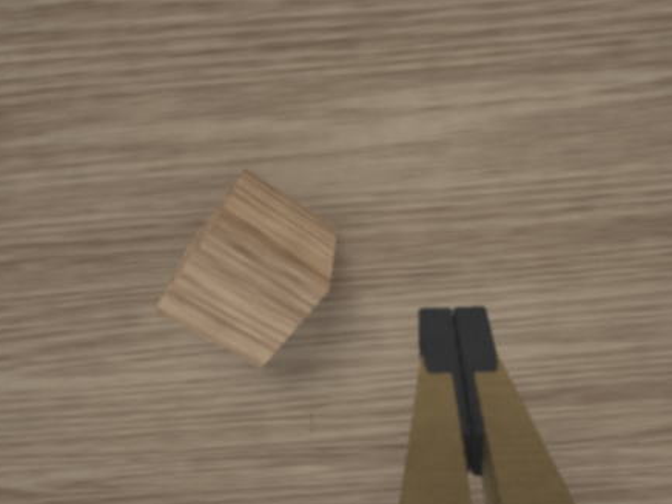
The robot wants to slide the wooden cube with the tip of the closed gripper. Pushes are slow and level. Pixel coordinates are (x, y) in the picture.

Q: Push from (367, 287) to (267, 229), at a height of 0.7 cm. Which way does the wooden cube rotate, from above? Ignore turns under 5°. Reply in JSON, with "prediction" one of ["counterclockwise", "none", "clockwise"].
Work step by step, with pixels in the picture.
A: In the picture, it goes mostly left.
The center of mass is at (252, 265). Projected to the push's height, it's at (258, 248).
The push's line passes above the center of mass.
Pushing left, above the center of mass, turns it counterclockwise.
Answer: {"prediction": "counterclockwise"}
